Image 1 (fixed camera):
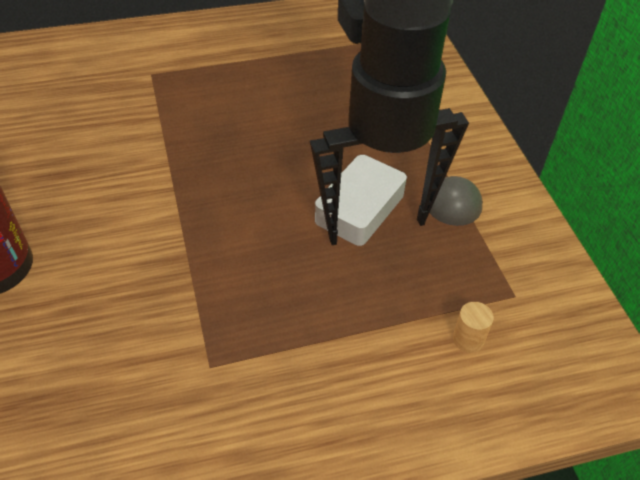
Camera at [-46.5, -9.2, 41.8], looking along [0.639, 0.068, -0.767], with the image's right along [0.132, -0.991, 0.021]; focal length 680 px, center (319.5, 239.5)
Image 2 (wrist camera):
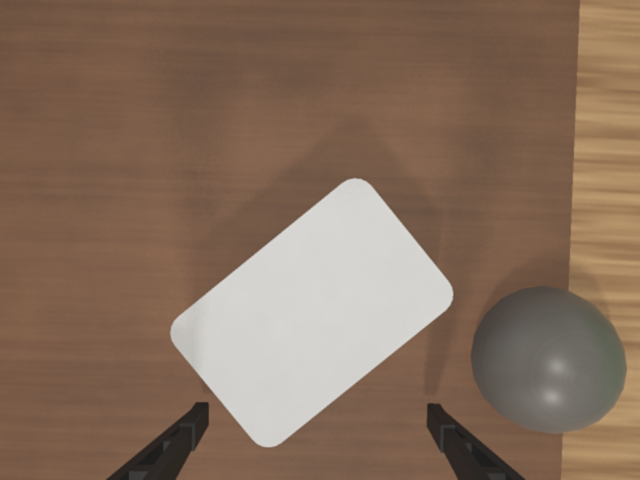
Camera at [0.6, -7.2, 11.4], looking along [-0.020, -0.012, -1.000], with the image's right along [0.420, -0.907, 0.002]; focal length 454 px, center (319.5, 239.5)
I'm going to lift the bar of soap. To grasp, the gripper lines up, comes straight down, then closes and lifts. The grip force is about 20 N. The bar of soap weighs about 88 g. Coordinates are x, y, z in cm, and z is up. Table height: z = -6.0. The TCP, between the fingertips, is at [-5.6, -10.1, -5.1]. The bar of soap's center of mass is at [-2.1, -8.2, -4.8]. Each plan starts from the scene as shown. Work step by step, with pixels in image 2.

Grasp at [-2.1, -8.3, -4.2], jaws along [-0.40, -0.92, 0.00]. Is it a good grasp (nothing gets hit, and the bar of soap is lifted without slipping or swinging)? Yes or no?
Open fingertips: [237, 225] and [392, 398]
Their height above the table: 1.8 cm
Way in: clear.
The fingers overlap it by 0.6 cm from their tips.
Width at the pads: 5.4 cm
Once gripped, the pads press on it head-on.
Weight: about 88 g
Center of mass: [312, 307], 0.1 cm horizontally from the middle of where it's gripped
The pads can hold that.
Answer: Yes

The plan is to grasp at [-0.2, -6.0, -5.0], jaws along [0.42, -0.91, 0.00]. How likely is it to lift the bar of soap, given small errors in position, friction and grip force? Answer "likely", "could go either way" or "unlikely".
Open fingertips: [166, 234] and [387, 235]
Their height above the table: 1.0 cm
Way in: a finger hits the bar of soap at [407, 247].
Answer: unlikely

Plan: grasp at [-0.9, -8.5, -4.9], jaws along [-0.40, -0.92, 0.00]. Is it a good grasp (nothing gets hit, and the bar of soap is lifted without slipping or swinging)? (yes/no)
Open fingertips: [260, 197] and [407, 362]
Their height above the table: 1.1 cm
Way in: clear.
The fingers overlap it by 1.4 cm from their tips.
Width at the pads: 5.4 cm
Once gripped, the pads press on it head-on.
Weight: about 88 g
Center of mass: [312, 307], 1.2 cm horizontally from the middle of where it's gripped
The pads can hold that.
Answer: yes
